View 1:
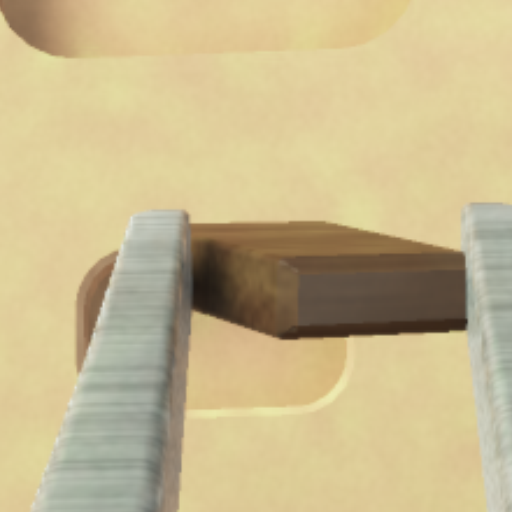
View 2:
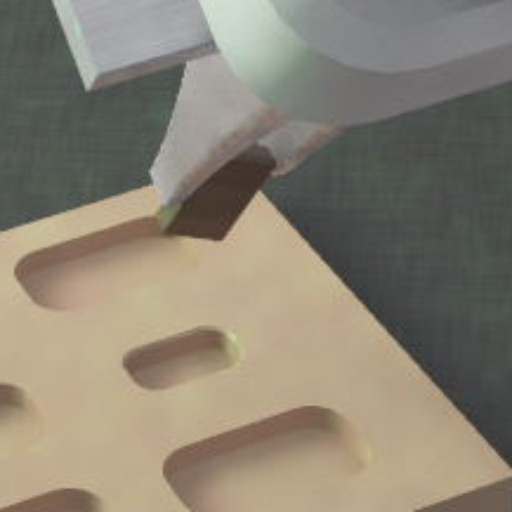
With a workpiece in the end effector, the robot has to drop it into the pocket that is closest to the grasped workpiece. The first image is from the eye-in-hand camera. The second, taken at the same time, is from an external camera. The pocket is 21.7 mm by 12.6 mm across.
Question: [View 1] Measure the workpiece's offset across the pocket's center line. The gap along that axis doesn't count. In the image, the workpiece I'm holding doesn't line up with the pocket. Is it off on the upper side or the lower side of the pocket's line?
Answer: upper
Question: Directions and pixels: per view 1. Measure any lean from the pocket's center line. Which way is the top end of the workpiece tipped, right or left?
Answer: It's tipped right.
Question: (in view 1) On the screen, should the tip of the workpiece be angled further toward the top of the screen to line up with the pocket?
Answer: No
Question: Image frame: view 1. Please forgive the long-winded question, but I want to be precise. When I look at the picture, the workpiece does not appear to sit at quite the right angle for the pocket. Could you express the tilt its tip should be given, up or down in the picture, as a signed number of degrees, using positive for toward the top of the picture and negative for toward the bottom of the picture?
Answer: -12°
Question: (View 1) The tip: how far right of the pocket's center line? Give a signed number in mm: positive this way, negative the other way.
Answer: 2.8
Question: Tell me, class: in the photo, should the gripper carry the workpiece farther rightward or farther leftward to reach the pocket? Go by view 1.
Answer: It should carry it farther leftward.
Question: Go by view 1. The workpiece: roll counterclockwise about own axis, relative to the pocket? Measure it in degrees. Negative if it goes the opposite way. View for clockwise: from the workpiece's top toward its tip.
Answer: -1
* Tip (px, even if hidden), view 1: (234, 257)
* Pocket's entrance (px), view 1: (214, 329)
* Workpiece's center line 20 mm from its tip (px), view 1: (372, 294)
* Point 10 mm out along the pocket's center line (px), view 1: (208, 320)
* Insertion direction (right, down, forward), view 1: [0.02, 0.30, 0.95]
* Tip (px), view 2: (186, 231)
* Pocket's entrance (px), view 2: (183, 357)
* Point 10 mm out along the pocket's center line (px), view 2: (182, 316)
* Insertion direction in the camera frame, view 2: [0.10, 0.78, 0.62]
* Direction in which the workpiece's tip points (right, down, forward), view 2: [-0.43, 0.68, 0.59]
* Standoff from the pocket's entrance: 26.9 mm
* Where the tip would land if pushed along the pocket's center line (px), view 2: (189, 343)
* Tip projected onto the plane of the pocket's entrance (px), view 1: (248, 290)
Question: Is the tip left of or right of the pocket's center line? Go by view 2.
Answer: Right
